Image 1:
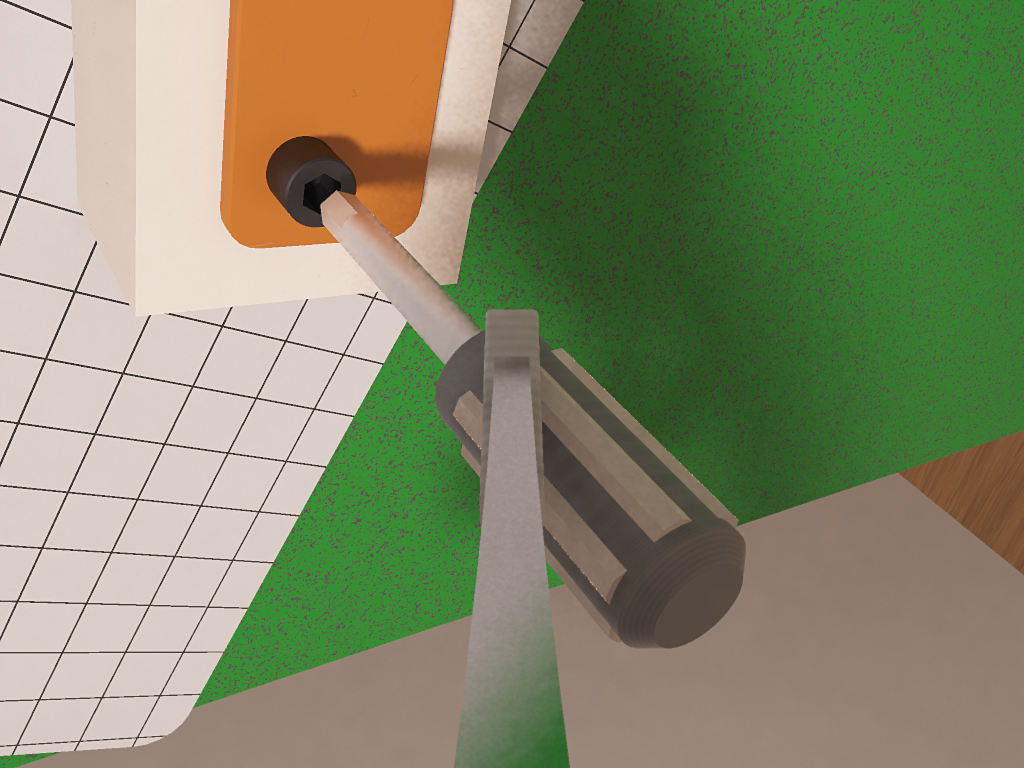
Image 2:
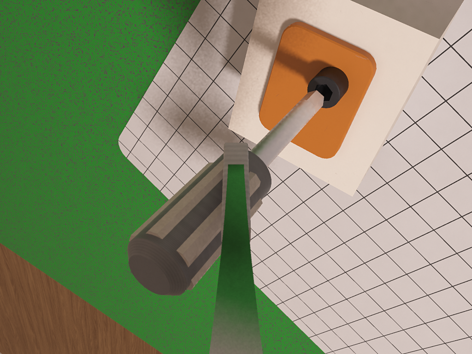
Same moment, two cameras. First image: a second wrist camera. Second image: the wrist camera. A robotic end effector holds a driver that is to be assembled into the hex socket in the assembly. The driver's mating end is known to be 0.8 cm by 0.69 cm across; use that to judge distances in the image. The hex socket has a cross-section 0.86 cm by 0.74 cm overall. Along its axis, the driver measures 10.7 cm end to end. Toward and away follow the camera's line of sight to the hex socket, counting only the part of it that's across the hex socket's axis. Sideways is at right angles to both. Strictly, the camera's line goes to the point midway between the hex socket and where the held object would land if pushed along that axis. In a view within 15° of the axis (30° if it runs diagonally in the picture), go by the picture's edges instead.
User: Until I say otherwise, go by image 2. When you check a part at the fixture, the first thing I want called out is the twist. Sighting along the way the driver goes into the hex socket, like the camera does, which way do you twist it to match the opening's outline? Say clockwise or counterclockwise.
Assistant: clockwise
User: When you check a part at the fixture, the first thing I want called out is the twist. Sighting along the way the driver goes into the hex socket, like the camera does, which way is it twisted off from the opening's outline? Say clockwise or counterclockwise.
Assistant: counterclockwise
